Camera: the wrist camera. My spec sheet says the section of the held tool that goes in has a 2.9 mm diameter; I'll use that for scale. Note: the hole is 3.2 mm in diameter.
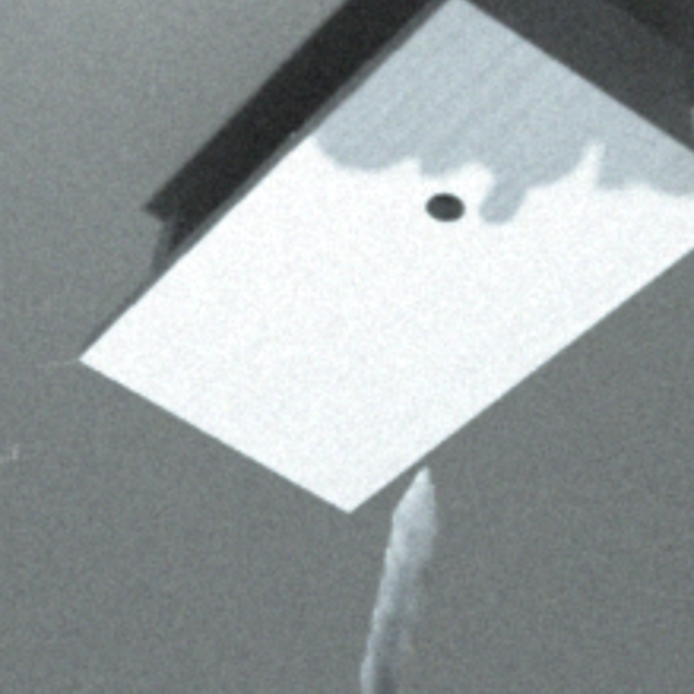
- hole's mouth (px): (445, 207)
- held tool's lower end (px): (425, 469)
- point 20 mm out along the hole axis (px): (439, 433)
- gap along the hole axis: 19.4 mm
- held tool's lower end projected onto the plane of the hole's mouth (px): (433, 249)
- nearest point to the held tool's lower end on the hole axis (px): (440, 426)

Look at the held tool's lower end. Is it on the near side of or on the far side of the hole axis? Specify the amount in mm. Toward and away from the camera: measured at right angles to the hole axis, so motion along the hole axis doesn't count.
4.4 mm to the far side

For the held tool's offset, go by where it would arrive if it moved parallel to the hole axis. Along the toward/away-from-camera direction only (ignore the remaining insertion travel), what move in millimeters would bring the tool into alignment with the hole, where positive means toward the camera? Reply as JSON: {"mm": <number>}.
{"mm": 4.4}

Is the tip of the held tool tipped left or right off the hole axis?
right

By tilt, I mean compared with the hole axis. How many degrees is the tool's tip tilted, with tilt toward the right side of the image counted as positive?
7°

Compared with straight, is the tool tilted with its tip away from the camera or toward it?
It's tilted with its tip away from the camera.

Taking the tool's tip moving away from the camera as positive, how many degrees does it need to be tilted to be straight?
-9°
